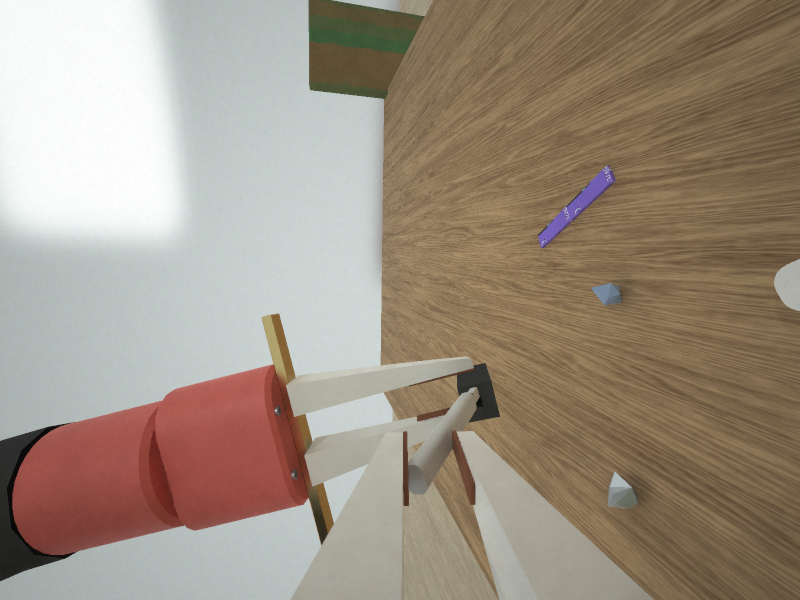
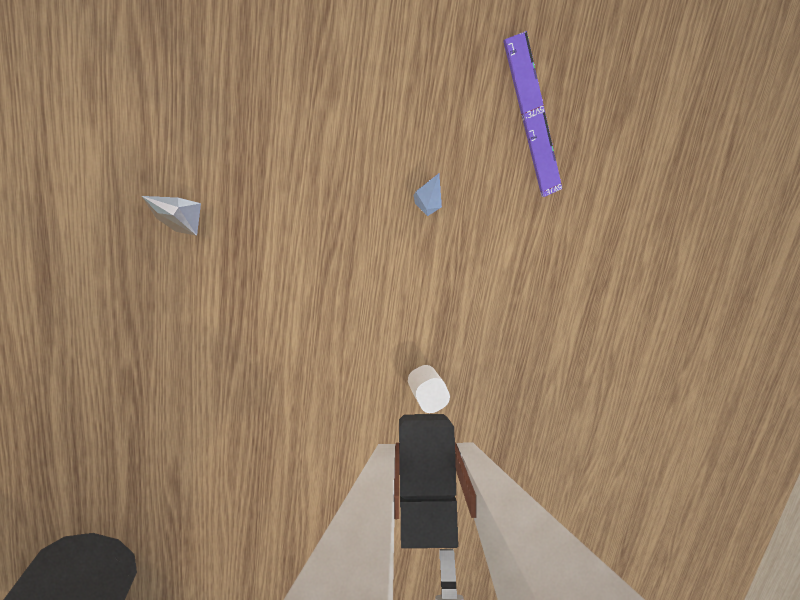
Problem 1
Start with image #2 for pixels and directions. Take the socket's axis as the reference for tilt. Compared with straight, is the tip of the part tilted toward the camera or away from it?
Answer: The tip is tilted 16° away from the camera.

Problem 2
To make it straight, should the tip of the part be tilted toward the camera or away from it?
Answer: The tip should be tilted 16° toward the camera.

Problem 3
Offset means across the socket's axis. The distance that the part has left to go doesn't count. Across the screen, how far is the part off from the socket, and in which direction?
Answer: 6.2 mm to the right
